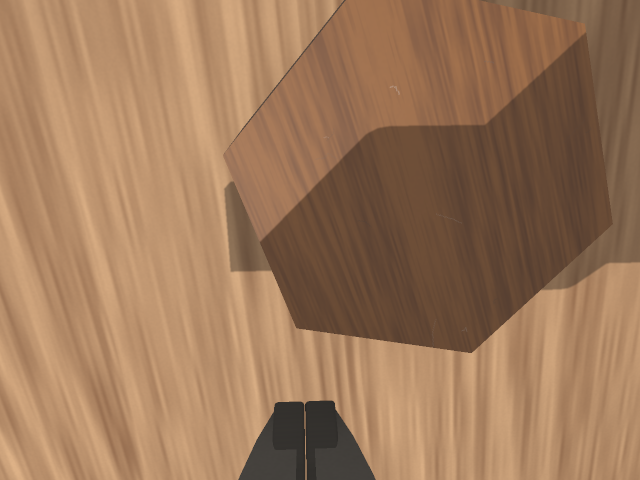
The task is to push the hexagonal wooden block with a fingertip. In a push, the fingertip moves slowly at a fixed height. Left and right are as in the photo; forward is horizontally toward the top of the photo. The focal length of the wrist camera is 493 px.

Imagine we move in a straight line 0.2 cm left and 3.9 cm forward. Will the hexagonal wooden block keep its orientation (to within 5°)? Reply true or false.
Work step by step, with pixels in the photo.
The push goes from (304, 417) to (293, 262).
In the photo, it goes mostly up.
The center of mass is at (405, 169). Projected to the push's height, it's at (419, 183).
The push's line passes left of the center of mass.
Pushing up, left of the center of mass, turns it clockwise.
Answer: false

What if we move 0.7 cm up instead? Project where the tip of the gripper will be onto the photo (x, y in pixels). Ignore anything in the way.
(305, 440)
